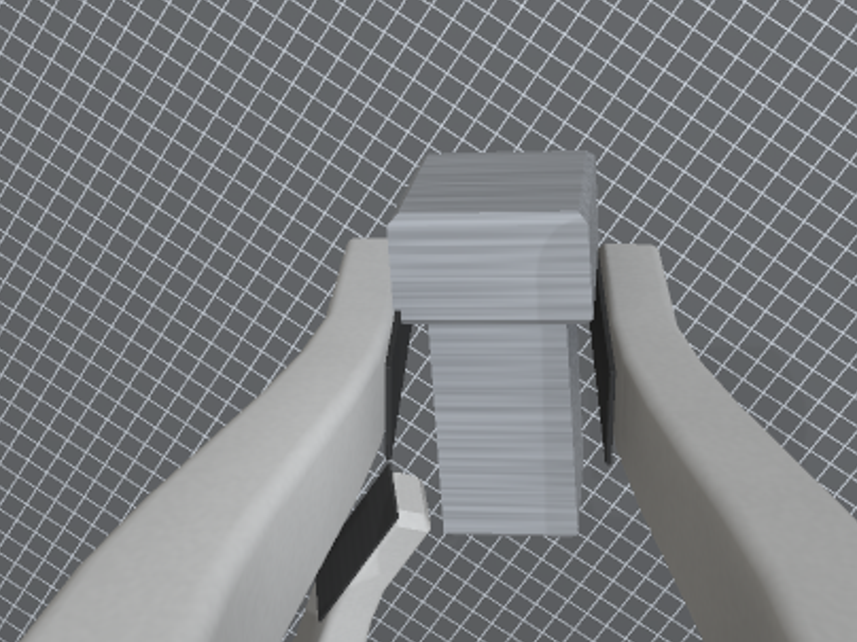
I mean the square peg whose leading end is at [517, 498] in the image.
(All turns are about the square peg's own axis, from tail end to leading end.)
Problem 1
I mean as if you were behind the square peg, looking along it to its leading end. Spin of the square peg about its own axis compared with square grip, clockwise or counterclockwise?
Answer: clockwise
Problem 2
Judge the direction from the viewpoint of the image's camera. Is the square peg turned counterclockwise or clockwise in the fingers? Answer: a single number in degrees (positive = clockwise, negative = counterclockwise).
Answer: 6
